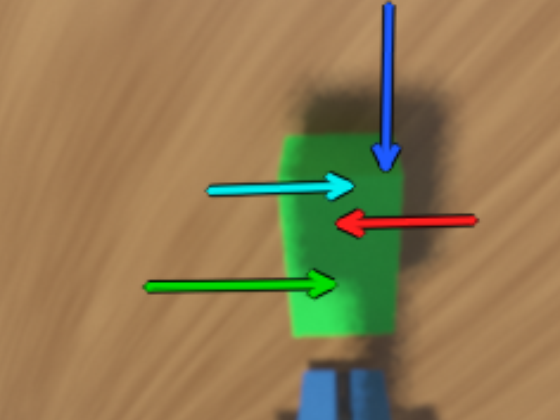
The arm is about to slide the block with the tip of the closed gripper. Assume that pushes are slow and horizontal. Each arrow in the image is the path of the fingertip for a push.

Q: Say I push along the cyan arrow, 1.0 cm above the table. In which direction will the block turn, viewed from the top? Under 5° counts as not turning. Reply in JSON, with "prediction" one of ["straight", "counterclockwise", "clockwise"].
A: {"prediction": "clockwise"}
